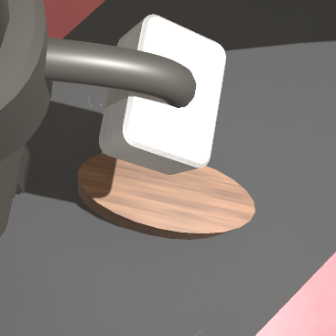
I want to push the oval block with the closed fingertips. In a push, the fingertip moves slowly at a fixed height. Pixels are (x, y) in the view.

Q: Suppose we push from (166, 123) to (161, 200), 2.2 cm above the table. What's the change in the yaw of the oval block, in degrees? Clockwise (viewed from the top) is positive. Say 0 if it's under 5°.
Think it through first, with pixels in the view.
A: In the view, it goes mostly down.
The center of mass is at (160, 197).
The push's line passes through the center of mass.
Pushing down, through the center of mass, slides it with almost no turn.
Answer: 0
